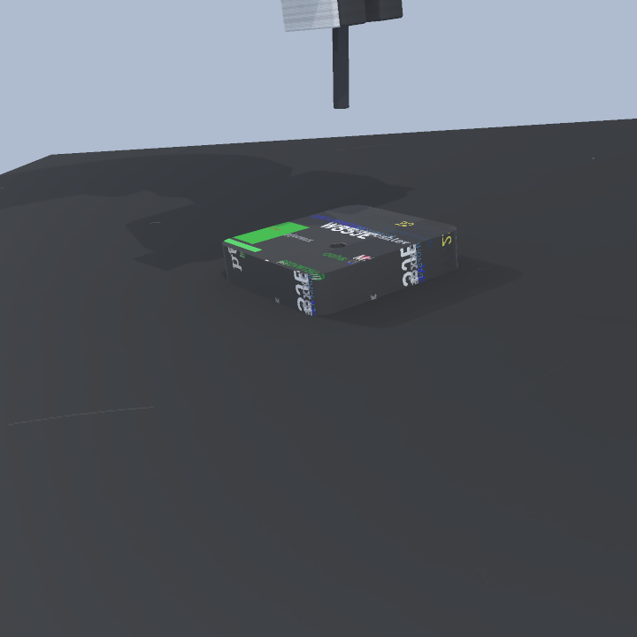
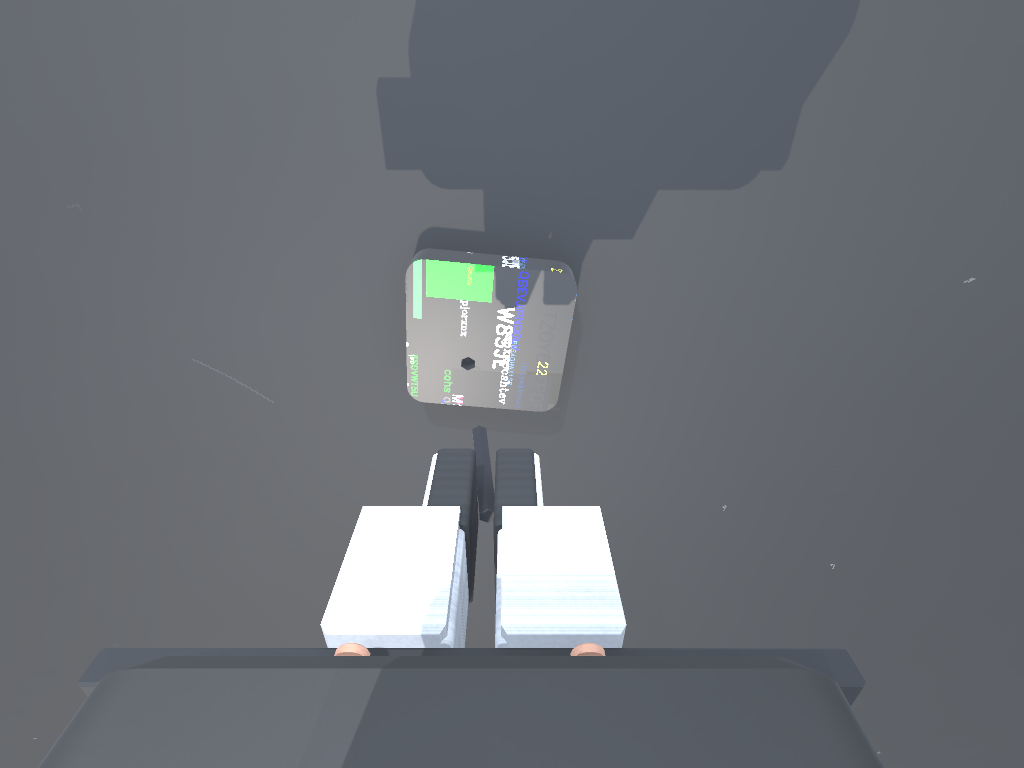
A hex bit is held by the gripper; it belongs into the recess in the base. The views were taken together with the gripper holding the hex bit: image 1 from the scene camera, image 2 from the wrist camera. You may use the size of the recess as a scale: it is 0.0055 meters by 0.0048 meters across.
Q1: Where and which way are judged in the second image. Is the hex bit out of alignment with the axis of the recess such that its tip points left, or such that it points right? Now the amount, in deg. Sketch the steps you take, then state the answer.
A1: Tip at (479, 431)
30 mm back along its center line: (487, 505)
If it were straight, that would be at (472, 506)
The difference has a component of 14.1 px right
At about 4.13 px/mm, that's 14.1 / 4.13 = 3.4 mm
Its rear end leans asin(3.4 / 30) = 7° that way, so its tip points left
=> 7° left

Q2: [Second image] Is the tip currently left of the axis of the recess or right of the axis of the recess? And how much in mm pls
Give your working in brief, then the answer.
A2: Tip at (479, 431), recess at (468, 363)
Gap along the axis ≈ 39.9 mm
Pushed straight in, it lands at (485, 364)
Its miss has a component of 17.1 px right
Scale that way ≈ 2.75 px/mm
Offset = 17.1 / 2.75 = 6.2 mm
=> 6.2 mm right
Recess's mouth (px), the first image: (337, 245)
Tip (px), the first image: (341, 108)
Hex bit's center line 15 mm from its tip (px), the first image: (340, 54)
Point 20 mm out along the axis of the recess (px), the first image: (331, 180)
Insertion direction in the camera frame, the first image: [0.11, 0.93, 0.36]
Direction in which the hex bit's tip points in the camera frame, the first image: [0.02, 0.96, 0.29]
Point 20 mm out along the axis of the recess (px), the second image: (463, 393)
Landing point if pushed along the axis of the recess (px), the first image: (353, 240)

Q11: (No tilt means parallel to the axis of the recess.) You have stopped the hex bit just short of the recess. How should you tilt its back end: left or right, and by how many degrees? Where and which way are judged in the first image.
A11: Left, 5°
